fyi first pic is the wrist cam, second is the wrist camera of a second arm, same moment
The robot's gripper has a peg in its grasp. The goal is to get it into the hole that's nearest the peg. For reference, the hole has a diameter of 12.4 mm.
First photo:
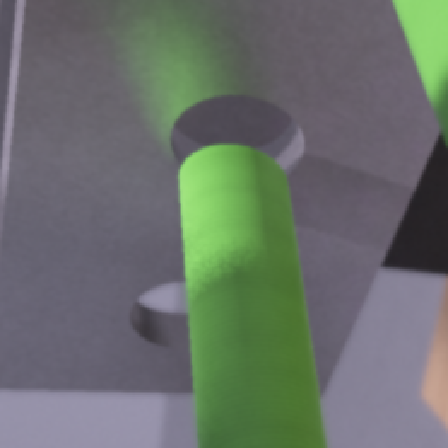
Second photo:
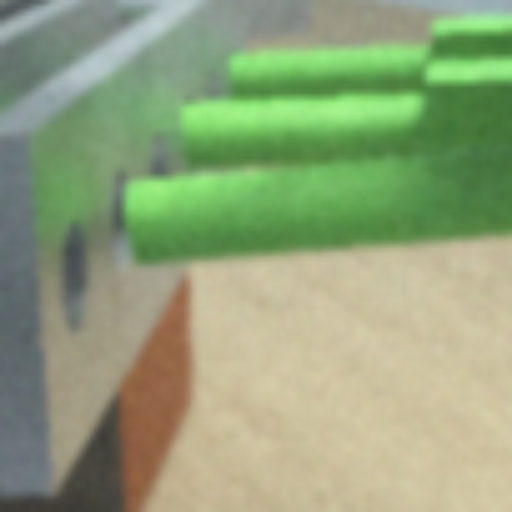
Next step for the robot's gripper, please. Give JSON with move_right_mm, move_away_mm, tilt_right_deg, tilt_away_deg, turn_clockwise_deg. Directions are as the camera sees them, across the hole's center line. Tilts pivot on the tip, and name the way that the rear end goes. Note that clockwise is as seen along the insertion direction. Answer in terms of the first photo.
{"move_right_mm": 1.2, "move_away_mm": -3.2, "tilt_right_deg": 4, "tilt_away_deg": 1, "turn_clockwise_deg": 0}
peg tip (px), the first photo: (235, 182)
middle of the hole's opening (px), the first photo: (239, 143)
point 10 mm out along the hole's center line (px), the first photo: (255, 210)
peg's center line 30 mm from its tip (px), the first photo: (259, 406)
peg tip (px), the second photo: (135, 225)
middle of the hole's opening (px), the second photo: (122, 219)
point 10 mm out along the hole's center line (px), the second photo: (202, 218)
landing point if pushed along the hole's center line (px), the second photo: (117, 225)
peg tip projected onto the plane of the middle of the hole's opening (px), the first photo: (231, 168)
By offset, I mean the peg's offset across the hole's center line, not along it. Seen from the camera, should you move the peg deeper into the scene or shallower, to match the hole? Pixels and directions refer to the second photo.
Deeper
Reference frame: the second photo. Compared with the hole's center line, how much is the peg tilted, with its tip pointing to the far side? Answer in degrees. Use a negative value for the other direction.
1
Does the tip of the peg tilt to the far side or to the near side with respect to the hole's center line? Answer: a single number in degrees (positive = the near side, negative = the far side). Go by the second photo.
-1
